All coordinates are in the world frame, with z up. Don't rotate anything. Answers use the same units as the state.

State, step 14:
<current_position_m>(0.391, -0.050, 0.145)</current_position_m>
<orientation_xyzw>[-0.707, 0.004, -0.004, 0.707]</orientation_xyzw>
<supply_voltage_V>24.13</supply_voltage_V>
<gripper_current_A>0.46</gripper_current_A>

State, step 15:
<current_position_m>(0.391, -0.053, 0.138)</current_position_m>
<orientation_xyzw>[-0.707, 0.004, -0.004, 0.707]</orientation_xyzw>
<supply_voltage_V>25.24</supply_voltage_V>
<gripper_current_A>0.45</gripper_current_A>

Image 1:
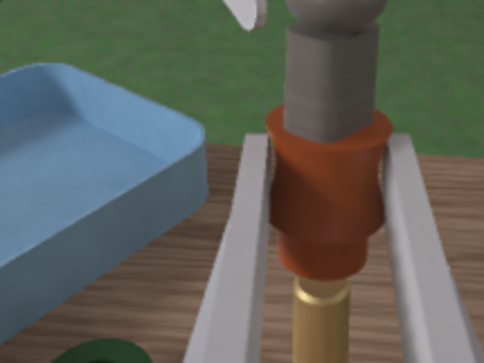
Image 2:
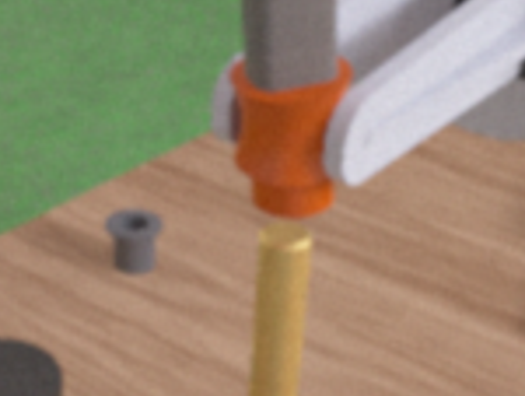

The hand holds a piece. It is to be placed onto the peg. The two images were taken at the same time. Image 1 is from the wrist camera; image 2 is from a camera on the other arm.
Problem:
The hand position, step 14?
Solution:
(0.391, -0.050, 0.145)
